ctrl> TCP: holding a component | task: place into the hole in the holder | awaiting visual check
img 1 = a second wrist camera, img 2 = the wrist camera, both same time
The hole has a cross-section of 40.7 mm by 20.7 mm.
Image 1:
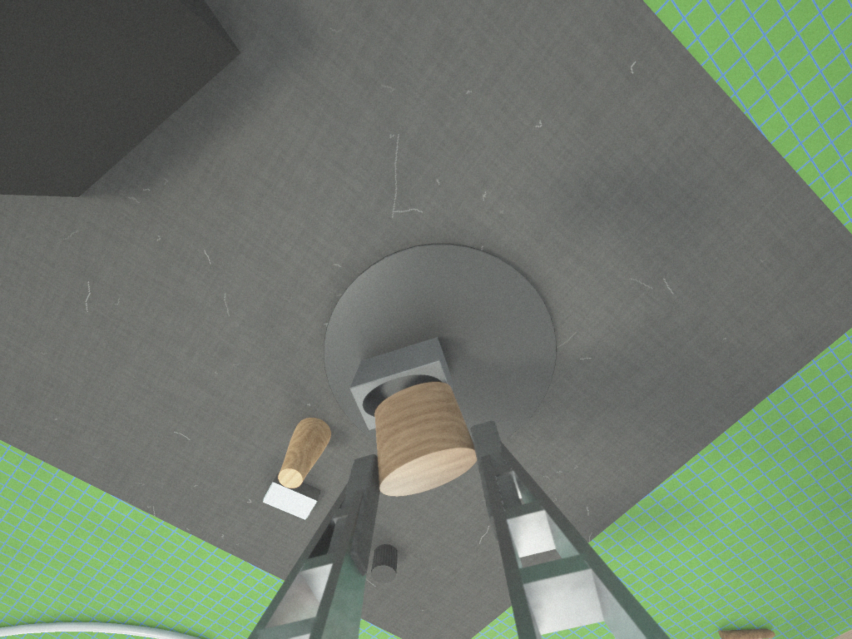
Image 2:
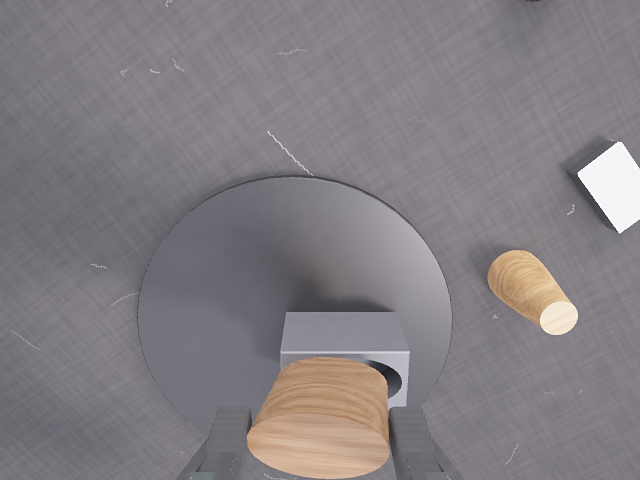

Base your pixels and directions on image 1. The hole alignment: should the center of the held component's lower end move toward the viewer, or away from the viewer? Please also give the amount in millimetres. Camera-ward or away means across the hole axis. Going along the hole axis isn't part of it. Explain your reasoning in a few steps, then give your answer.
Image 1: leading end at (413, 402), hole at (402, 397)
Image 2: leading end at (331, 382), hole at (344, 383)
Let g be the gap along the axis, d the offset away from image 1's camera, and s the offset to the right in image 1
s ≈ 5.2 mm
In image 1 it looks 1.8 mm out along the axis: 0.52 g + 0.86 d - 0.03 s = 1.8
In image 2 it looks -0.6 mm out along the axis: 0.58 g - 0.71 d - 0.4 s = -0.6
Solving: g = 3.1 mm, d = 0.4 mm
So: 0.4 mm toward

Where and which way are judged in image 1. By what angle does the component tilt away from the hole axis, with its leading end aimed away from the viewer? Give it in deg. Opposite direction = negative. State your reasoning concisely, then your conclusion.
If it were straight, the component would be seen about 32° from end-on
It's seen about 40° from end-on
Its rear end leans 40 - 32 = 8° away from the viewer, so its leading end points toward the viewer
So: -8

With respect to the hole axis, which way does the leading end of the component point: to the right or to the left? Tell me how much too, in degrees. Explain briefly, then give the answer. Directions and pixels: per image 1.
Leading end at (413, 402)
30 mm back along its center line: (424, 452)
If it were straight, that would be at (410, 444)
The difference has a component of 14.9 px to the right
At about 2.59 px/mm, that's 14.9 / 2.59 = 5.8 mm
Its rear end leans asin(5.8 / 30) = 11° that way, so its leading end points to the left
So: 11° left
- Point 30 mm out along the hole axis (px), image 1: (397, 437)
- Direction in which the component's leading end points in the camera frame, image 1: [-0.18, -0.43, 0.88]
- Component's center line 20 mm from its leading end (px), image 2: (325, 410)
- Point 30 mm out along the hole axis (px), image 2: (349, 444)
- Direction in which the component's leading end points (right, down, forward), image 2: [0.13, -0.12, 0.98]
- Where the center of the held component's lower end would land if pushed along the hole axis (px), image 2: (331, 377)
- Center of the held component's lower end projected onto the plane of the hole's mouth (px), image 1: (413, 398)

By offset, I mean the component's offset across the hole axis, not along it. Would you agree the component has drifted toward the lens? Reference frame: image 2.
Yes

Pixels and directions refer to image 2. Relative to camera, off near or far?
Near

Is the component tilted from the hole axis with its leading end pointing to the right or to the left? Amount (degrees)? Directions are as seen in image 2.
7° right

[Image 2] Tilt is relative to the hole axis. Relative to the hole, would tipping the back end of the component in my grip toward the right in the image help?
Yes
